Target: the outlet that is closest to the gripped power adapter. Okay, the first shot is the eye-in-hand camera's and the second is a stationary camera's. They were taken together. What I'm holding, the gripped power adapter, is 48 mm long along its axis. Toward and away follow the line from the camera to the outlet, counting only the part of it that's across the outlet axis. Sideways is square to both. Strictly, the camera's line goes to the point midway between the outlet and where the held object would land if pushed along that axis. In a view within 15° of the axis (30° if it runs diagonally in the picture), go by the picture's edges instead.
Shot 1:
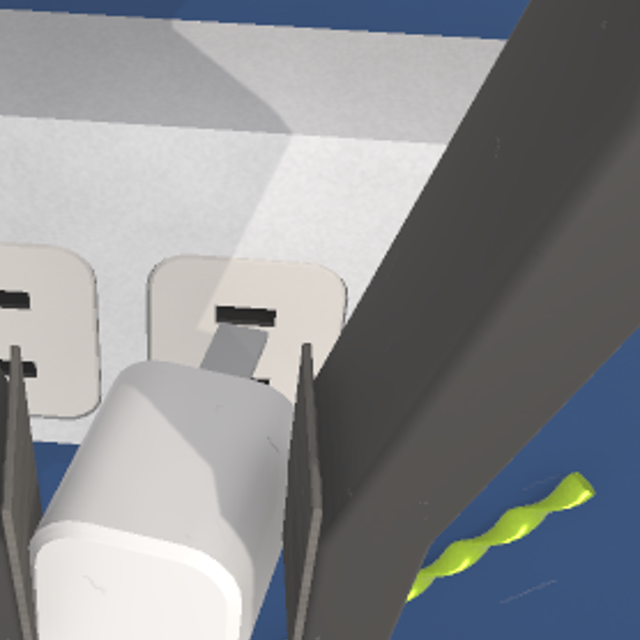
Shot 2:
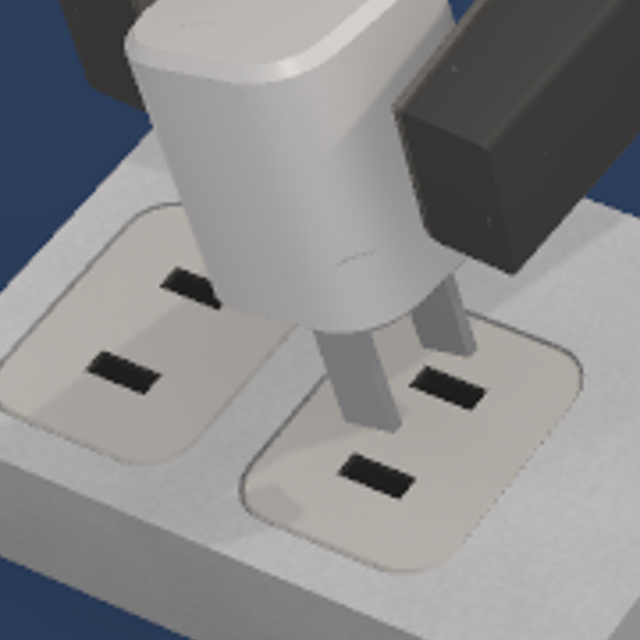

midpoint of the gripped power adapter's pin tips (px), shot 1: (241,370)
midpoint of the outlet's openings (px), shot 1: (242,351)
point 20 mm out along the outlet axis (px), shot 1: (232,466)
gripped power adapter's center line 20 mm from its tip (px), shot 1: (199,466)
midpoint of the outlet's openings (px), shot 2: (412,431)
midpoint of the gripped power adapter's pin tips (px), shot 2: (413,388)
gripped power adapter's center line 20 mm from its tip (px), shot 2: (358,228)
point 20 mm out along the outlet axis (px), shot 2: (372,303)
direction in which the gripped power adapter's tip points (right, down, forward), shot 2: [0.16, 0.82, 0.56]
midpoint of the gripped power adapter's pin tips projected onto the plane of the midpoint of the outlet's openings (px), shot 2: (422,419)
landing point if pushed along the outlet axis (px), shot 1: (243,342)
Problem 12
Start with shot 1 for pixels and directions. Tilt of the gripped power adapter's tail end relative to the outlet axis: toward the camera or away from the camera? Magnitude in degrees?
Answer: toward, 8 degrees
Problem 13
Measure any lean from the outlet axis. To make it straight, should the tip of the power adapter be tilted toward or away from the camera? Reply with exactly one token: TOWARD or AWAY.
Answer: TOWARD
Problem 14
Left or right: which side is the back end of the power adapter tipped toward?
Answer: Left
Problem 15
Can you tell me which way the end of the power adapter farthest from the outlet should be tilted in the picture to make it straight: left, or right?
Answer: Right
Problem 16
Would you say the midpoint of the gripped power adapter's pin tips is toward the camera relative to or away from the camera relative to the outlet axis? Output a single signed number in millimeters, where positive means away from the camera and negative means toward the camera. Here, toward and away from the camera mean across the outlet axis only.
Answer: -2
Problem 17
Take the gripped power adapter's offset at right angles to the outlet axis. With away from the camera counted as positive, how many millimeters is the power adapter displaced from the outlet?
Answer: -2 mm
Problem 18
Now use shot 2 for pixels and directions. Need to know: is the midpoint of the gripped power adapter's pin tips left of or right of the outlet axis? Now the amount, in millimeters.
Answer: right, 1 mm
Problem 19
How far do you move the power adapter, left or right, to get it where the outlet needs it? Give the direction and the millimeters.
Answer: 1 mm left
